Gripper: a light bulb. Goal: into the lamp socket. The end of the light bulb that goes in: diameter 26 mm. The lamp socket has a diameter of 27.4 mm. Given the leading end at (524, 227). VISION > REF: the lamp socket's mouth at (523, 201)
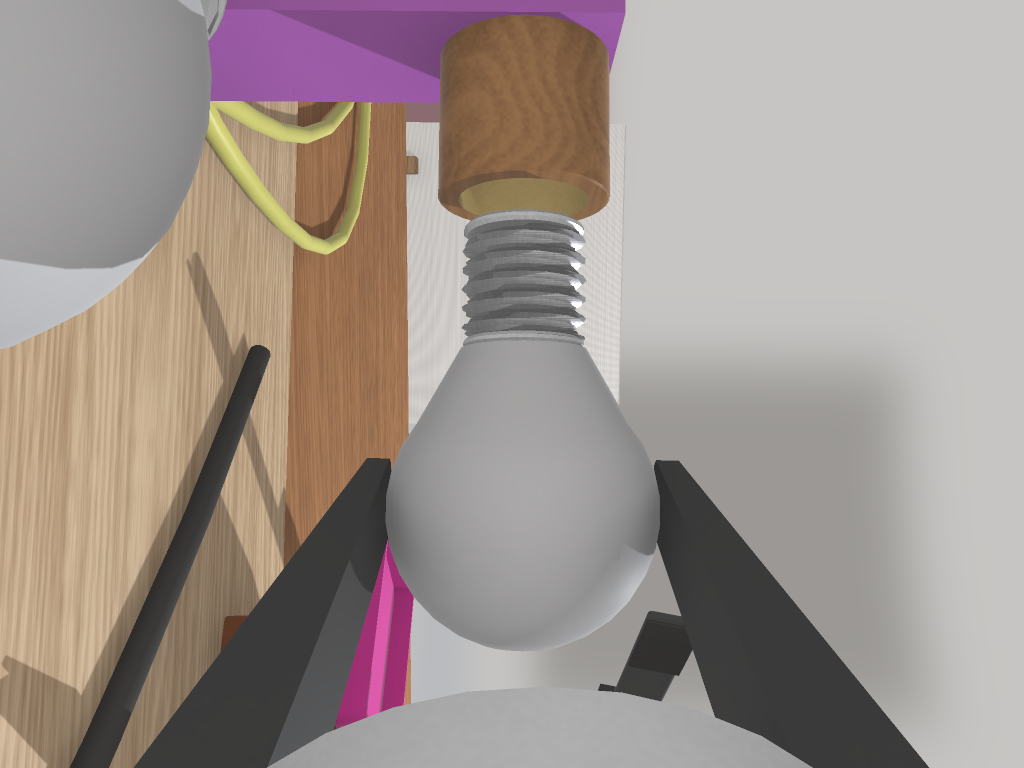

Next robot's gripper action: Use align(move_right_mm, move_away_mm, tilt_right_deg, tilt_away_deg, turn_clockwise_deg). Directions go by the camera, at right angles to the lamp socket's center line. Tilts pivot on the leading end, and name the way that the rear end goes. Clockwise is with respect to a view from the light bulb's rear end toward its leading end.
align(-0.1, 0.0, 0, 0, 0)
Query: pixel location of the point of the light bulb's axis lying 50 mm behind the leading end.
(522, 466)
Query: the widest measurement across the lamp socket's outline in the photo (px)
130 px
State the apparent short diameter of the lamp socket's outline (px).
44 px
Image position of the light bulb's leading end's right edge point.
(580, 227)
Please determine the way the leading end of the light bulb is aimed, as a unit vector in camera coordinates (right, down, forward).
[0.01, -1.00, 0.10]
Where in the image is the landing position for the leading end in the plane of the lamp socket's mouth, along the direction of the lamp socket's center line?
(524, 201)
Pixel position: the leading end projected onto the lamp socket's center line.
(523, 227)
